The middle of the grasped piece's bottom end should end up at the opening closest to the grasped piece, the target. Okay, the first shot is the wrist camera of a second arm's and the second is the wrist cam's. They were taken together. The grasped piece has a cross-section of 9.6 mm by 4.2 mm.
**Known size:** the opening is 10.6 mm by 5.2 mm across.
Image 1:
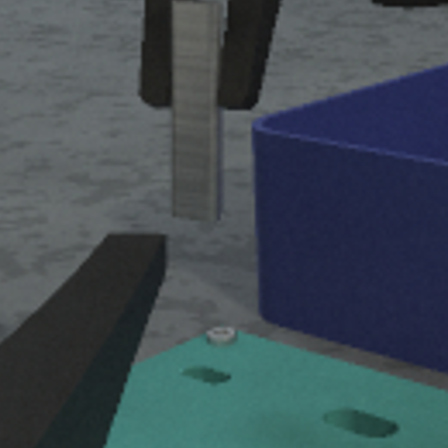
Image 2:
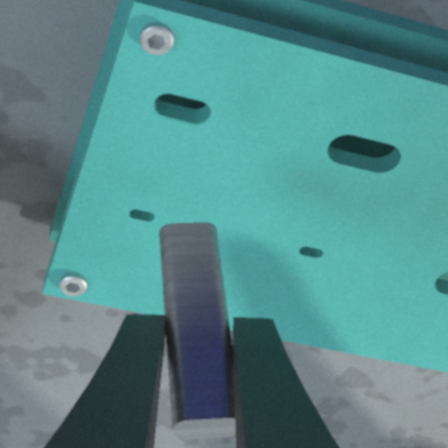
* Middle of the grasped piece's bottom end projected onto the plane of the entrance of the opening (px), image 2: (185, 116)
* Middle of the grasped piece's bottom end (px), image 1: (196, 216)
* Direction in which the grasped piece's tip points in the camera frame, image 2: [-0.09, -0.66, 0.74]
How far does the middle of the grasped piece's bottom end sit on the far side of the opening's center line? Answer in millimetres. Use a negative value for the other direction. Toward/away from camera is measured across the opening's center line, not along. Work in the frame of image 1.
-1.8
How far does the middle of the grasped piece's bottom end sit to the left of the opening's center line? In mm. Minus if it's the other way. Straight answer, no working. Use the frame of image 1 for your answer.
+0.3
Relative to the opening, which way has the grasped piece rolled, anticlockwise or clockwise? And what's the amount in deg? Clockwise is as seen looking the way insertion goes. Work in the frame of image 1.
16 degrees anticlockwise
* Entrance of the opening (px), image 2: (182, 109)
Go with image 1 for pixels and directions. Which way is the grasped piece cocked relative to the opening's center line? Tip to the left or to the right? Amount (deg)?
3 degrees left
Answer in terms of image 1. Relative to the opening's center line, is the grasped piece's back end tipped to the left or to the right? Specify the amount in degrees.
3 degrees right
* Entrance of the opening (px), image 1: (205, 374)
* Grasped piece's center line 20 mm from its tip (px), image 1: (196, 108)
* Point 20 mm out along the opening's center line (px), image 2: (183, 179)
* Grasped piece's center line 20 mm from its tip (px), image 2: (197, 322)
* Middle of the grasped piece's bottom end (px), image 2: (188, 232)
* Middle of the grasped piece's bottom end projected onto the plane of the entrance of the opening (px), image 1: (204, 378)
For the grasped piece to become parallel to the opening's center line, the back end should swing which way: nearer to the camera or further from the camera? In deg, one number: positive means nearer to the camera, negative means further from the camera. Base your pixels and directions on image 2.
-1
